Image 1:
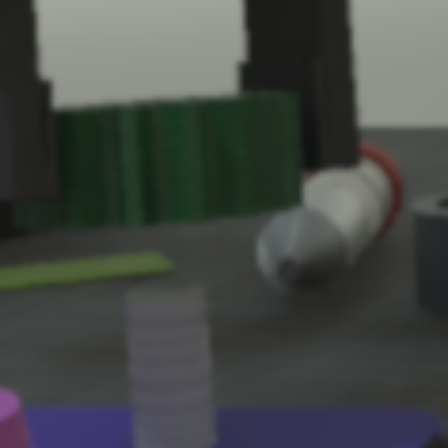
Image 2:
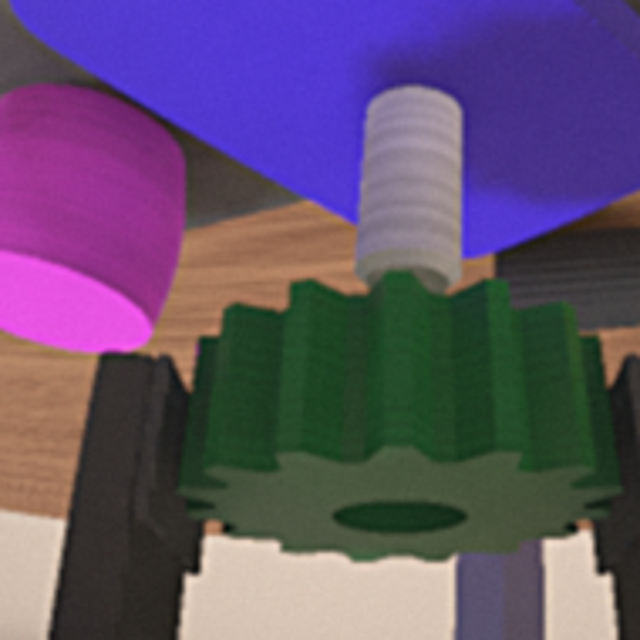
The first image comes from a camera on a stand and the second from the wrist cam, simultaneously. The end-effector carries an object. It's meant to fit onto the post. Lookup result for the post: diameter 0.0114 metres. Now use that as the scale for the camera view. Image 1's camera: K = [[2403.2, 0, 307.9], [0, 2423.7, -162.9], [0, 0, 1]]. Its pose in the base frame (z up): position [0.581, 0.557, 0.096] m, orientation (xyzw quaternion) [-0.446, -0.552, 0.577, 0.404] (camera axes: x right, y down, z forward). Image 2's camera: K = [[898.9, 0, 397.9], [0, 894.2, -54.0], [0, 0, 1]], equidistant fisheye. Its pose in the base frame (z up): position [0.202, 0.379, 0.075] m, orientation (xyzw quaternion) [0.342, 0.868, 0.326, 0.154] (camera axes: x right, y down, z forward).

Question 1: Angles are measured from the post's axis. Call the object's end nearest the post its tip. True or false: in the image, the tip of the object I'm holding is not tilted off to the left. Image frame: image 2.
False

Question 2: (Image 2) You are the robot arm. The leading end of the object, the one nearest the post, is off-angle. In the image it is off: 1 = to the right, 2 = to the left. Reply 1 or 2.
2

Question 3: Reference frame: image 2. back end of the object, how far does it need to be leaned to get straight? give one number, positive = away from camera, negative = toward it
+4°

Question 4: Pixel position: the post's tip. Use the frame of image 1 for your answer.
(164, 285)

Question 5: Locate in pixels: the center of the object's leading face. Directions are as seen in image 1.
(160, 215)

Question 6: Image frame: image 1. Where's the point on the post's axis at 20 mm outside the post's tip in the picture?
(154, 142)

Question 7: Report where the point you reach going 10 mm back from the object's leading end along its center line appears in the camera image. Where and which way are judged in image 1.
(155, 143)

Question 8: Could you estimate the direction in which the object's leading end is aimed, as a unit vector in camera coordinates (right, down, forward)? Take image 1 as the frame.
[0.07, 0.99, -0.08]

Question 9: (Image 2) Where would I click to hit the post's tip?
(407, 283)

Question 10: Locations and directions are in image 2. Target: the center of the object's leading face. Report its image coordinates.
(399, 372)

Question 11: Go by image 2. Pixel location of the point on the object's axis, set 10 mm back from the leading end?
(399, 462)

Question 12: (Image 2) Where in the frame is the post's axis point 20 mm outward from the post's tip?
(399, 463)

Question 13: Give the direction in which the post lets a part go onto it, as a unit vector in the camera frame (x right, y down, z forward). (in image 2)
[0.04, -0.67, 0.74]

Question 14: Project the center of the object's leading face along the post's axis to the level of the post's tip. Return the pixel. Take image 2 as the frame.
(403, 286)

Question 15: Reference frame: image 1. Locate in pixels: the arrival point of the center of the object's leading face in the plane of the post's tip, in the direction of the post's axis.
(164, 286)
